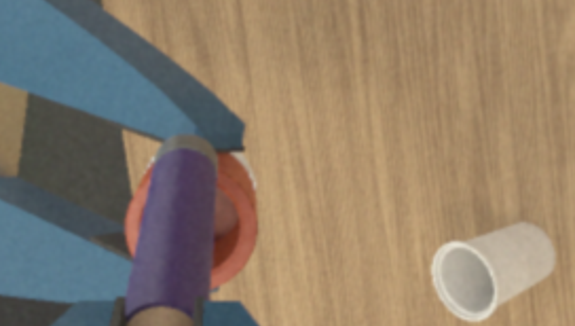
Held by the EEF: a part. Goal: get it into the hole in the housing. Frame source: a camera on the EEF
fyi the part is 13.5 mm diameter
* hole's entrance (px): [191, 228]
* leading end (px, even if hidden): [186, 161]
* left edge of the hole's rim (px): [143, 228]
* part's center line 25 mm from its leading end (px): [179, 214]
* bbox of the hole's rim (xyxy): [143, 181, 240, 275]
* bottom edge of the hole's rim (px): [192, 275]
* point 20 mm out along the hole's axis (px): [186, 256]
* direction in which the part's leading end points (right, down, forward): [-0.01, -0.34, 0.94]
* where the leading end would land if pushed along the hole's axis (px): [186, 160]
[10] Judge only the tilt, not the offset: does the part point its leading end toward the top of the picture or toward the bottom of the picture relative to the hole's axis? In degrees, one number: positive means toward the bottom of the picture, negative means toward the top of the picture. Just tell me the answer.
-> -12
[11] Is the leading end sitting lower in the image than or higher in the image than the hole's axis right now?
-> higher
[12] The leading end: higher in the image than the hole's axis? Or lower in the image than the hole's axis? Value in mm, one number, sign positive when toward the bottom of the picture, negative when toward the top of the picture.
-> -15.1
